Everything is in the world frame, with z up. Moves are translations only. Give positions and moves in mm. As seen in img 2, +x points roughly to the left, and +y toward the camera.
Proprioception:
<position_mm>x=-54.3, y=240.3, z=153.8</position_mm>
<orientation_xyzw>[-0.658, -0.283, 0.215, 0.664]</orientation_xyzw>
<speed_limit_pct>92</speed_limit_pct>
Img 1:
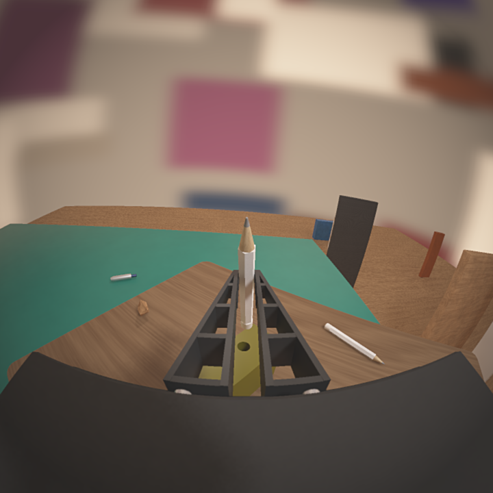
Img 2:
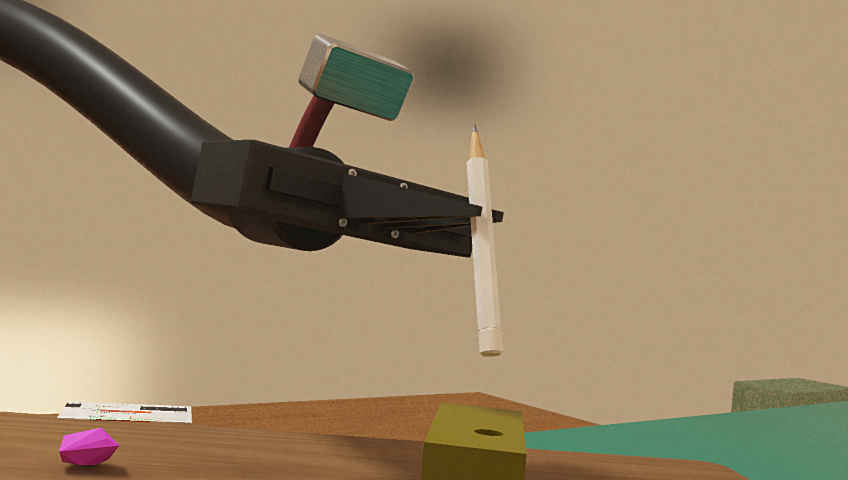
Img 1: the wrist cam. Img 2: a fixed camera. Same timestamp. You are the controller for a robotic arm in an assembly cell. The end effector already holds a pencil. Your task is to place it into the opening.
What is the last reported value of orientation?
[-0.658, -0.283, 0.215, 0.664]
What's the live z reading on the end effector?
153.8
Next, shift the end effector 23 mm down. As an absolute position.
x=-54.3, y=240.3, z=130.8
